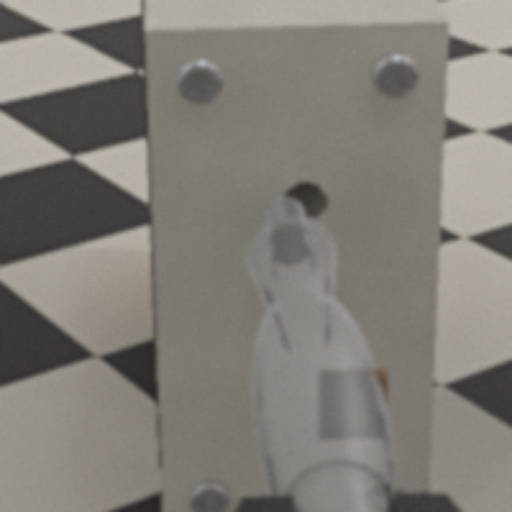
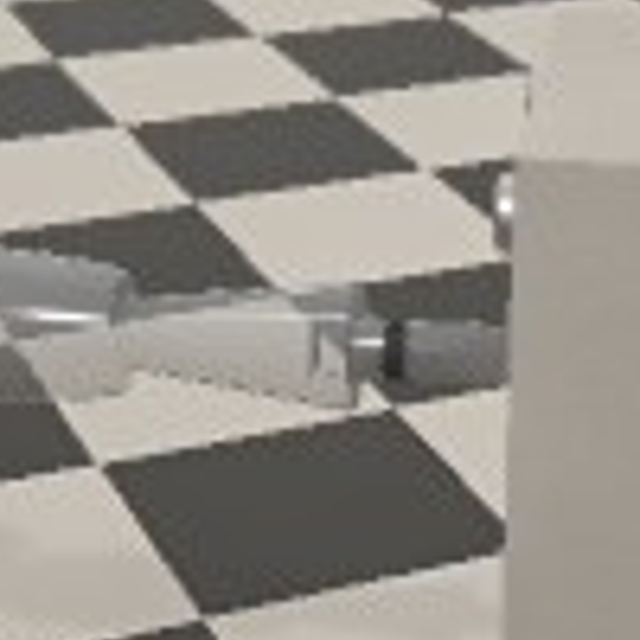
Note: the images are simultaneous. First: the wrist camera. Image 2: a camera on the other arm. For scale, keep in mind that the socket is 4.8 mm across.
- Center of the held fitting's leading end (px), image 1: (284, 214)
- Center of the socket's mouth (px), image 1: (305, 203)
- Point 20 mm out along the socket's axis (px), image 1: (322, 285)
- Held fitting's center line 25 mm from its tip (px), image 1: (304, 323)
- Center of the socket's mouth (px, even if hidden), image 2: (527, 367)
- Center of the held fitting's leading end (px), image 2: (504, 357)
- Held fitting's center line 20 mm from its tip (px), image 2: (221, 339)
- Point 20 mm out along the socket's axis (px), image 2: (240, 349)
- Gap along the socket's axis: 2 mm
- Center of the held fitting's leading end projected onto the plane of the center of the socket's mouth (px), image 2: (531, 358)
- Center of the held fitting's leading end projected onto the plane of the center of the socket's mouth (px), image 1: (282, 207)

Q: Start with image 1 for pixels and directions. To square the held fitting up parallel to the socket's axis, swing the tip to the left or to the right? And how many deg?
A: 0°

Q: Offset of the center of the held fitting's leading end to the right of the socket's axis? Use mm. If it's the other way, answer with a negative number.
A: -2
